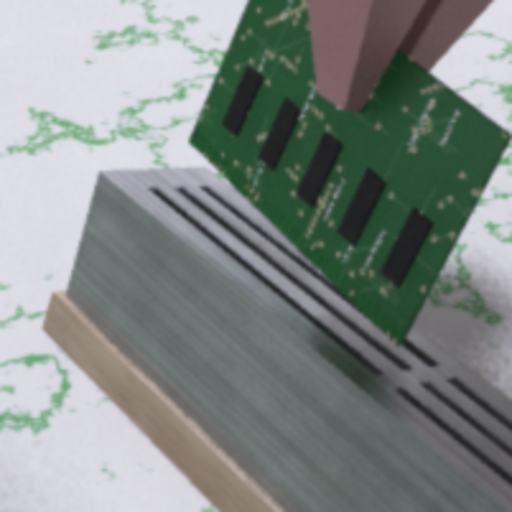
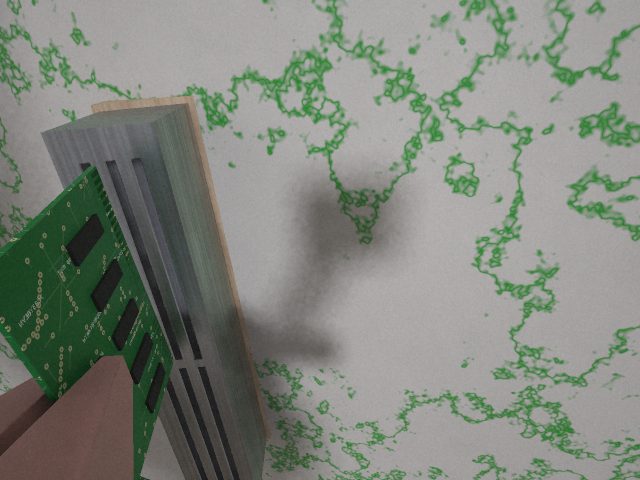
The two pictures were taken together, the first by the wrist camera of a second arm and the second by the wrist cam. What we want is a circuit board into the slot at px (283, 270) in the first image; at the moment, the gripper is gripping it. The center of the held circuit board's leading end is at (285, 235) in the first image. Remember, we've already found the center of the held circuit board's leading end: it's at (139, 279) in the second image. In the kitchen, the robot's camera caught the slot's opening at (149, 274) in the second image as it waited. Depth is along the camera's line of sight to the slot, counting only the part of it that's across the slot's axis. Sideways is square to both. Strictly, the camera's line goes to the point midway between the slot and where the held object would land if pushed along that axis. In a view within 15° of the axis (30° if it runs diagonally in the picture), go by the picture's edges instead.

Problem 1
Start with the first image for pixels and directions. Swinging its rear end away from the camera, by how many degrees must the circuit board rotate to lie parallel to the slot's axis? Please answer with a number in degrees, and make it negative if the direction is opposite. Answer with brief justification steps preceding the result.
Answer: If it were straight, the circuit board would be seen about 68° from end-on
It's seen about 66° from end-on
Its rear end leans 68 - 66 = 2° toward the camera, so its leading end points away from the camera
=> +2

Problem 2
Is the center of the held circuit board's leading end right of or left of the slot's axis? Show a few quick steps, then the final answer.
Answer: Leading end at (285, 235), slot at (283, 270)
Gap along the axis ≈ 6.8 mm
Pushed straight in, it lands at (276, 264)
Its miss has a component of 8.5 px left
Scale that way ≈ 4.79 px/mm
Offset = 8.5 / 4.79 = 1.8 mm
=> left

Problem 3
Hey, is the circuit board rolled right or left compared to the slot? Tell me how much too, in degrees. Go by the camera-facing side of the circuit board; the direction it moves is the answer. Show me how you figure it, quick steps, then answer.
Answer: Across its leading end, its midline runs from (193, 146) to (393, 341)
Matched to the slot, that would run from (191, 146) to (396, 341)
So it's rolled about 1° left
=> left, 1°

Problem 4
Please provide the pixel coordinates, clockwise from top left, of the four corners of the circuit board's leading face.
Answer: (191, 146), (196, 146), (396, 341), (390, 341)

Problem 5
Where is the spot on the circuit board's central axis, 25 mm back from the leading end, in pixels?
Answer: (333, 133)

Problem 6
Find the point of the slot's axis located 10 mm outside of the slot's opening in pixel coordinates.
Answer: (297, 228)

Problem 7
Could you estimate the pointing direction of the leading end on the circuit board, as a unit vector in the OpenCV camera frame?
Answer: [-0.34, 0.85, 0.41]

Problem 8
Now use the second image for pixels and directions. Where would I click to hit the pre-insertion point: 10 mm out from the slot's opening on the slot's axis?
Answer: (136, 292)

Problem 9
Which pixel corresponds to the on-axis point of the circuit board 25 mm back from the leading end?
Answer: (108, 340)

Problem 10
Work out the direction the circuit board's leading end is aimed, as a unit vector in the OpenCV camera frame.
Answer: [-0.07, -0.55, 0.83]

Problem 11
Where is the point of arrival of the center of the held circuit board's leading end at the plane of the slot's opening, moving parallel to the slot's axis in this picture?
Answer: (147, 267)

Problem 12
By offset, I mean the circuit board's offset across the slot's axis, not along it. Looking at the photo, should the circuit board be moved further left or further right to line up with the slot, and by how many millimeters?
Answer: Further right, 1.6 mm

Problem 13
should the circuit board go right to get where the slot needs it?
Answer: yes
